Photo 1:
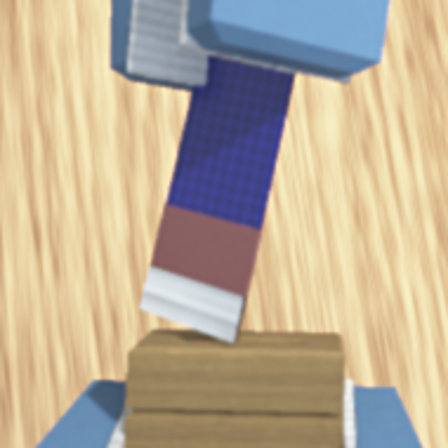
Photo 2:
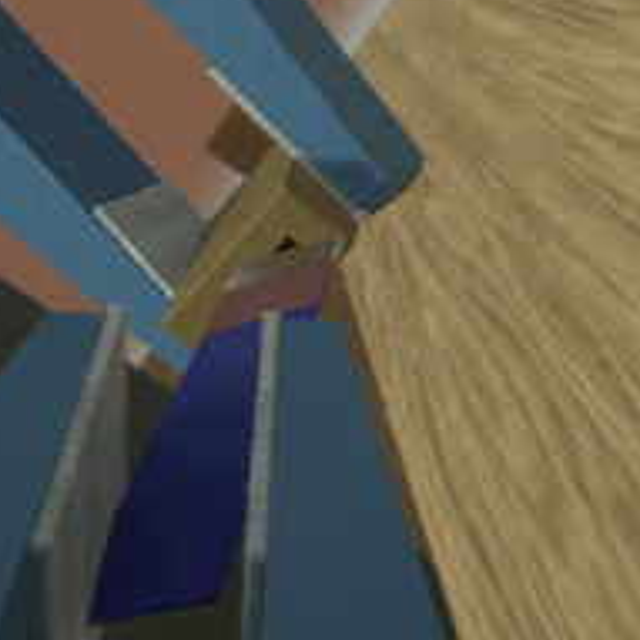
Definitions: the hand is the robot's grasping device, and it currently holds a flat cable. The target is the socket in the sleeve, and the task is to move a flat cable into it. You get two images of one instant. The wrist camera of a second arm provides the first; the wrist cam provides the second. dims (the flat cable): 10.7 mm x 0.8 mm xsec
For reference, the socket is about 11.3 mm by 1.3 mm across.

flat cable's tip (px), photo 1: (187, 324)
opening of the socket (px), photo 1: (241, 339)
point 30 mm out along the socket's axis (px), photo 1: (250, 15)
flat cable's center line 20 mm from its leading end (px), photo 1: (235, 111)
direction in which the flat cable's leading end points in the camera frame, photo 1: [-0.21, 0.97, -0.09]
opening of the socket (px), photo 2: (256, 286)
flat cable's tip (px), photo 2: (289, 253)
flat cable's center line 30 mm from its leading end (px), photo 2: (178, 513)
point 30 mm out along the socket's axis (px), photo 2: (194, 502)
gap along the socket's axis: 1.2 mm
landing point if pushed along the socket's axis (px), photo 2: (290, 248)
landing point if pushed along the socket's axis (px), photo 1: (186, 337)

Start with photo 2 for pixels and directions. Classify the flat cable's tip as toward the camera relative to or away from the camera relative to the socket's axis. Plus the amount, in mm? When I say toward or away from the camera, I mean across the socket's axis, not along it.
toward, 4.5 mm

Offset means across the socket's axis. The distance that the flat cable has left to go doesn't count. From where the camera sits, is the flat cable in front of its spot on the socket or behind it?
in front

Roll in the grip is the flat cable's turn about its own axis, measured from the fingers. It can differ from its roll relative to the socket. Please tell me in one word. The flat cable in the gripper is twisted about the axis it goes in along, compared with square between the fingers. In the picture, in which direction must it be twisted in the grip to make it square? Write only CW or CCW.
CW

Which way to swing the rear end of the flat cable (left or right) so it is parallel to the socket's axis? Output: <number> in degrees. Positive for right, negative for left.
+6

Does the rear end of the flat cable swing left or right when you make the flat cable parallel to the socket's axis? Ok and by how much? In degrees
right, 6°

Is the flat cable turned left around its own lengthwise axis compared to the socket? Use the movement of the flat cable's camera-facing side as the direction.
no

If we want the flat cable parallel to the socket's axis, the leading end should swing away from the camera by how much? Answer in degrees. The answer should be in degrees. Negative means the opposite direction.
+10

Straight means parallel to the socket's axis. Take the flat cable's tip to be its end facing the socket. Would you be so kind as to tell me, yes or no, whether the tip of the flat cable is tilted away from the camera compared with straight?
No

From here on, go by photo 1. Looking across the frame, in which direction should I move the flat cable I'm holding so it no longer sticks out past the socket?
To the right.

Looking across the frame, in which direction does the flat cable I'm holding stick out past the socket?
To the left.
